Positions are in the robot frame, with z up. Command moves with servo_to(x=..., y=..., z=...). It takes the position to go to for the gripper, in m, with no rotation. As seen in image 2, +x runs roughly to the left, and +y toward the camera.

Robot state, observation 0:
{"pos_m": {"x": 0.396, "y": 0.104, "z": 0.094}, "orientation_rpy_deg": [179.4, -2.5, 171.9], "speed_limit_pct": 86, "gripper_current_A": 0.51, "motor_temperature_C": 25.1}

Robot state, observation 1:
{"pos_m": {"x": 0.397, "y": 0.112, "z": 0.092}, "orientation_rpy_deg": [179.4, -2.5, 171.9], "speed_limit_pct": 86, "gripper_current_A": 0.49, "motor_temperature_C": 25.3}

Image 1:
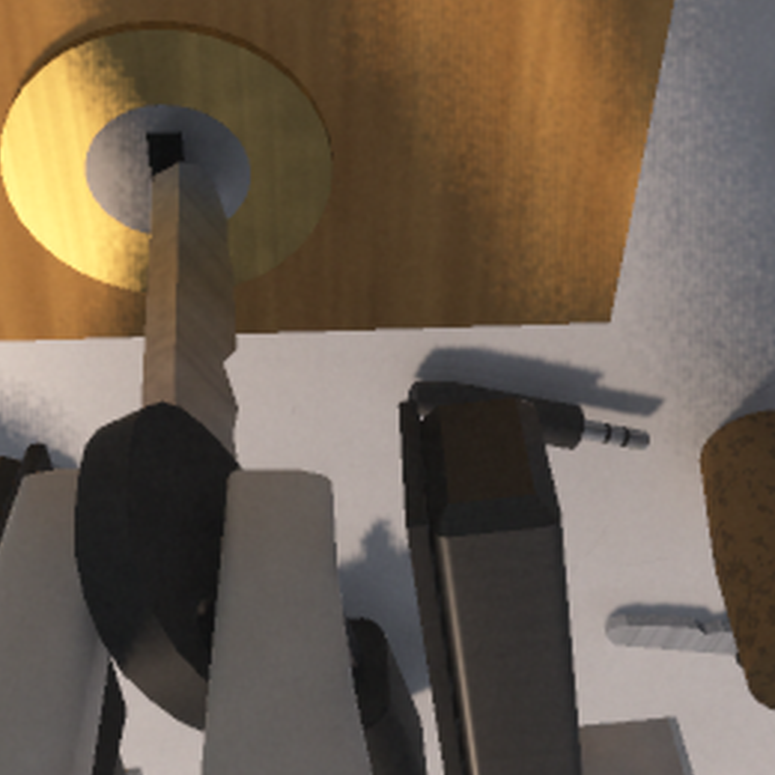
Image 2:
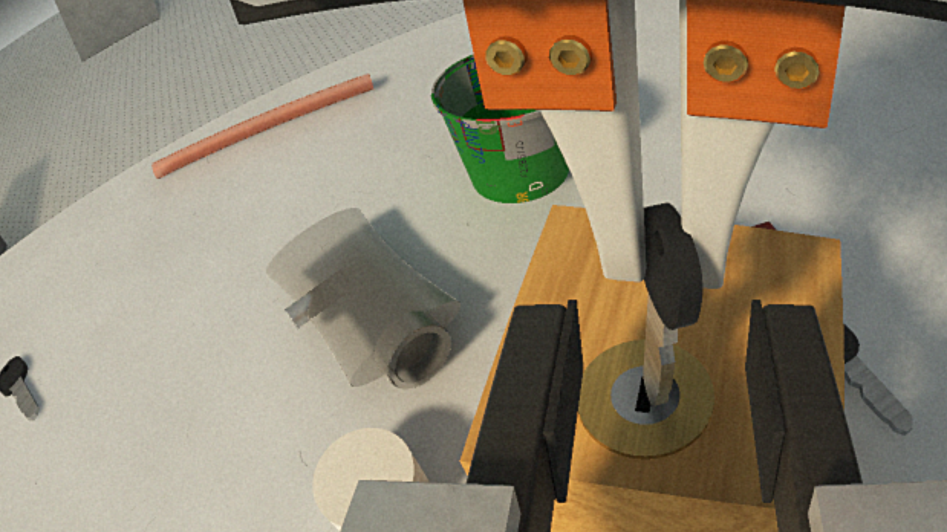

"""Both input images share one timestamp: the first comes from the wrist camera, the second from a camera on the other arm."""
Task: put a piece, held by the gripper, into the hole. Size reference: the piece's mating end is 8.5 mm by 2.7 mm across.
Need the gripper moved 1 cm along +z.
servo_to(x=0.397, y=0.112, z=0.102)
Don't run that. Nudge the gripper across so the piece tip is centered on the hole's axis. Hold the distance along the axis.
servo_to(x=0.399, y=0.111, z=0.092)
